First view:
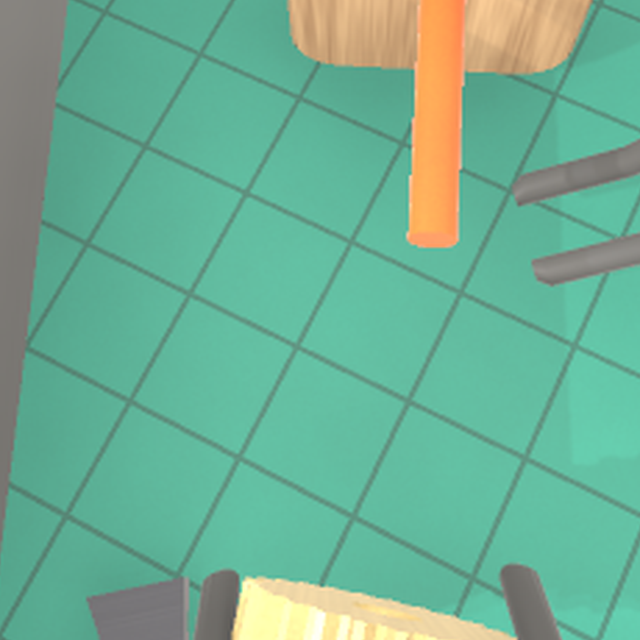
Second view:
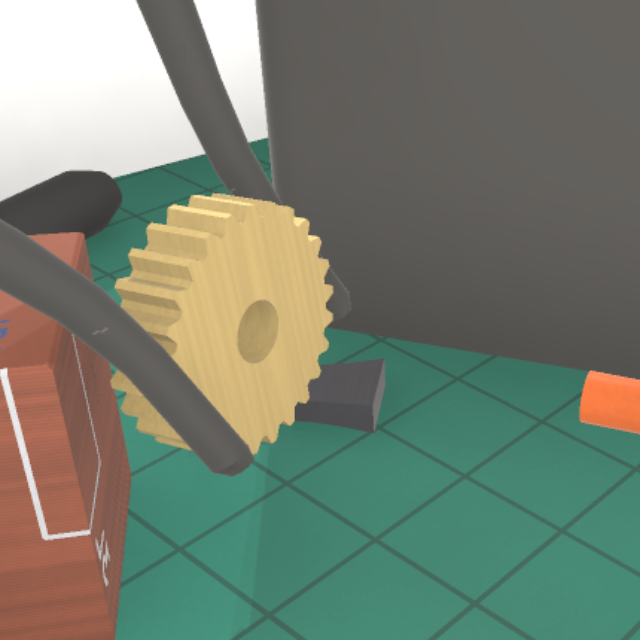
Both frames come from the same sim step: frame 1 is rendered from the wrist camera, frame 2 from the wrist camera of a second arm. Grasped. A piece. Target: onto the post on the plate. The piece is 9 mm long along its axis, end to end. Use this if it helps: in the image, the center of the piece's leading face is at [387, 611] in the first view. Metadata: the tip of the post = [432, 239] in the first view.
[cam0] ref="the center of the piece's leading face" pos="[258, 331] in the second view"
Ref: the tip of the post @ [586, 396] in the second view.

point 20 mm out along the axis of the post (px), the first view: [426, 392]
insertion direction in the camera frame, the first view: [0.08, -0.95, 0.31]
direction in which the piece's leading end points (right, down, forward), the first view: [0.21, -0.95, 0.22]
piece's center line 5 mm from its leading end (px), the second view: [228, 325]
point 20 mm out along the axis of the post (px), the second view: [432, 366]
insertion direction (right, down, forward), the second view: [0.96, 0.18, -0.20]
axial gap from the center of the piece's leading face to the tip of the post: 46.1 mm
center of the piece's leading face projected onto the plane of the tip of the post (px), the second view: [591, 397]
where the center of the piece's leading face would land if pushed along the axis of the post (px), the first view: [405, 244]
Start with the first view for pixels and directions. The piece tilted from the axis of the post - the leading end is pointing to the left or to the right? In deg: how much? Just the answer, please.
right, 8°
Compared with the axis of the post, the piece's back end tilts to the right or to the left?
left
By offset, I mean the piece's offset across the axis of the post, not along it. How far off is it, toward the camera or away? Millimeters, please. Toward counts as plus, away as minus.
-2.2 mm
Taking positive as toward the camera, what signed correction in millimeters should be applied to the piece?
+2.2 mm
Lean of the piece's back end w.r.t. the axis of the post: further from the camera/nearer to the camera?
further
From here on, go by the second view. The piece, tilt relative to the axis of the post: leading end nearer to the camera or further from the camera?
nearer
